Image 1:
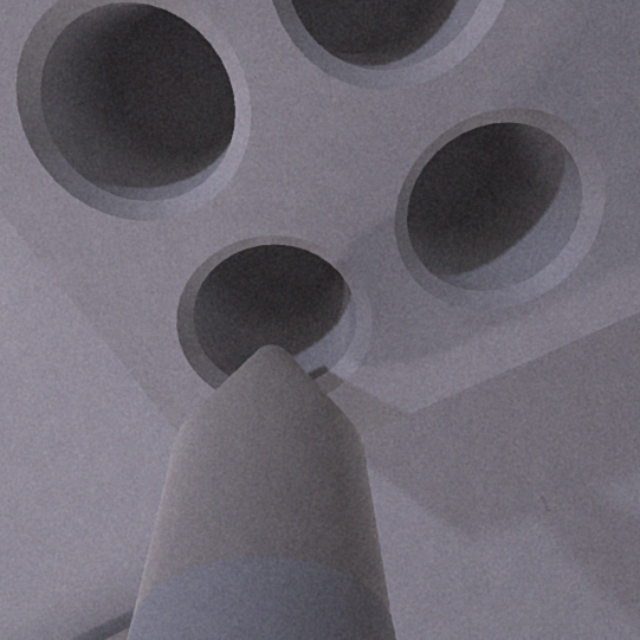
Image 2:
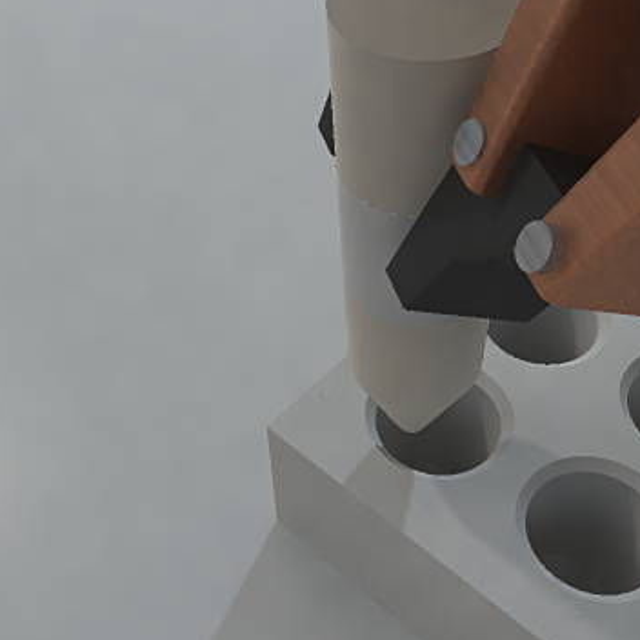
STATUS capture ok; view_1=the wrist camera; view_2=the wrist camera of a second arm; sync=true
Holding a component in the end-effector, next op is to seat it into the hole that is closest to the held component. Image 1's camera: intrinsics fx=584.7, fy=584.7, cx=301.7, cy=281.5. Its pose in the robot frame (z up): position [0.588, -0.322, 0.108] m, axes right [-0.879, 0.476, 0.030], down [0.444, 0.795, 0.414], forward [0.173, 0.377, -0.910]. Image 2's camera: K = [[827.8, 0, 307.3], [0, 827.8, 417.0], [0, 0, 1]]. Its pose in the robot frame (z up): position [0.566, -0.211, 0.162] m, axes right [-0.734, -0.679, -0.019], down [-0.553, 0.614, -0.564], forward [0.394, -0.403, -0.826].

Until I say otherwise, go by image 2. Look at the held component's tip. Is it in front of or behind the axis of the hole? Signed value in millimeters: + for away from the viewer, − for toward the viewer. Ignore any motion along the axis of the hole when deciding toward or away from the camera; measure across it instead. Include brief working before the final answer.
Image 2: tip at (411, 419), hole at (439, 415)
Image 1: tip at (271, 360), hole at (275, 327)
Let g be the gap along the axis, d the offset away from image 2's camera, and s the offset to the right in image 2
s ≈ -4.7 mm
In image 2 it looks -1.8 mm out along the axis: 0.58 g + 0.82 d + 0.02 s = -1.8
In image 1 it looks 4.7 mm out along the axis: 0.48 g - 0.43 d - 0.76 s = 4.7
Solving: g = 0.3 mm, d = -2.3 mm
Answer: -2.3
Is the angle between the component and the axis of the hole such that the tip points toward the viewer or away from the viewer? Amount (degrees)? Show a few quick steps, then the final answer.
Tip at (411, 419)
50 mm back along its center line: (421, 212)
If it were straight, that would be at (443, 207)
The difference has a component of 7.8 px toward the viewer
At about 5.2 px/mm, that's 7.8 / 5.2 = 1.5 mm
Its rear end leans asin(1.5 / 50) = 2° that way, so its tip points away from the viewer
Answer: away, 2°
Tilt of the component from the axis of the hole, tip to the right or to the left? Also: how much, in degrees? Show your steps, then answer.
Tip at (411, 419)
50 mm back along its center line: (421, 212)
If it were straight, that would be at (443, 207)
The difference has a component of 21.1 px to the left
At about 7.63 px/mm, that's 21.1 / 7.63 = 2.8 mm
Its rear end leans asin(2.8 / 50) = 3° that way, so its tip points to the right
Answer: right, 3°
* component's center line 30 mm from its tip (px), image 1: (266, 542)
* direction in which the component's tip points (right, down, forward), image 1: [-0.03, -0.47, 0.88]
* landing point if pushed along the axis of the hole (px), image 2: (411, 420)
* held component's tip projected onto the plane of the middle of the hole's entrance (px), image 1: (271, 359)
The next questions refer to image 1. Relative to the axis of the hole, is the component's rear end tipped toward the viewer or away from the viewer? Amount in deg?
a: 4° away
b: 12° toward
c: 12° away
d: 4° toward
a
